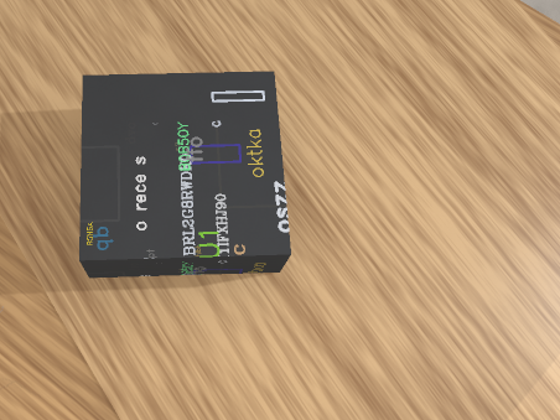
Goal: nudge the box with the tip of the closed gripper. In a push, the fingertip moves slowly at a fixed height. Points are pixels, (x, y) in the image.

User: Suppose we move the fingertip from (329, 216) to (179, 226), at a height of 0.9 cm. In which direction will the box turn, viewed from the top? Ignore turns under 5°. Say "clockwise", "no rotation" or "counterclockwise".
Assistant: clockwise
